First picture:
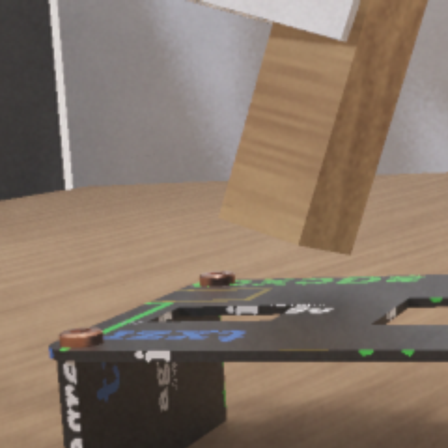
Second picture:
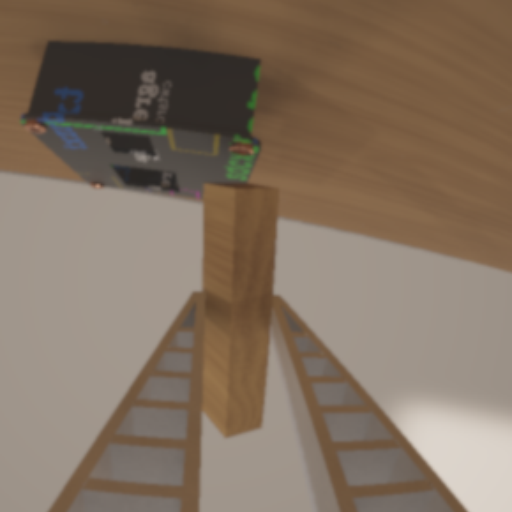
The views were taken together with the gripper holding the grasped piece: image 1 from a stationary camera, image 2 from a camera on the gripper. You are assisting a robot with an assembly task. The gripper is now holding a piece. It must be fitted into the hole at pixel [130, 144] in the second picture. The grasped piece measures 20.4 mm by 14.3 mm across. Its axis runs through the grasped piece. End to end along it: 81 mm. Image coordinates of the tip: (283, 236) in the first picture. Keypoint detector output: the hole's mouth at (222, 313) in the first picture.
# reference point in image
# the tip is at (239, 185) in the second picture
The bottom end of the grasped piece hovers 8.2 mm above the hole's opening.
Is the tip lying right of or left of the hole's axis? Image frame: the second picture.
right
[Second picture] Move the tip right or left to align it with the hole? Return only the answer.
left
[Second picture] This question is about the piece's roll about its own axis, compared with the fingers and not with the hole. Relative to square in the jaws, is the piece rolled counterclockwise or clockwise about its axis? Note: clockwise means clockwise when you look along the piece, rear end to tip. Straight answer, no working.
clockwise
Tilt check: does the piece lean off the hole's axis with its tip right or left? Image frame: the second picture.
left
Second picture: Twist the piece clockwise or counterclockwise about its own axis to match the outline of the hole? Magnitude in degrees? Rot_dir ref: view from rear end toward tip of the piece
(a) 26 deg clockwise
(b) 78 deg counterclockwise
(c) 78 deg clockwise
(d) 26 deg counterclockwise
d
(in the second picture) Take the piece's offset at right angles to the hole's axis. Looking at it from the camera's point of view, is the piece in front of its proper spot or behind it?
front
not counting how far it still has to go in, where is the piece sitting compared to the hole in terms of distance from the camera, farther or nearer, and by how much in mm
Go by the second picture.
nearer, 3.3 mm
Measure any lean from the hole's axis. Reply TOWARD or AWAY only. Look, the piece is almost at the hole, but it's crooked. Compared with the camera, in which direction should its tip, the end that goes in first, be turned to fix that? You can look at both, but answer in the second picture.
AWAY
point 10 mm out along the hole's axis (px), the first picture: (219, 251)
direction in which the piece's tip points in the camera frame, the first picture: [-0.25, 0.94, 0.24]
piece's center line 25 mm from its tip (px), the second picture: (237, 266)
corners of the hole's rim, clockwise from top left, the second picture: (99, 131), (149, 136), (156, 157), (113, 152)
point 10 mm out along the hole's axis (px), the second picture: (124, 175)
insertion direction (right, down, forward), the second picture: [0.15, -0.99, 0.01]
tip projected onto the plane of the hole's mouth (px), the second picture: (243, 159)
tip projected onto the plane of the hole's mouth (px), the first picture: (286, 281)
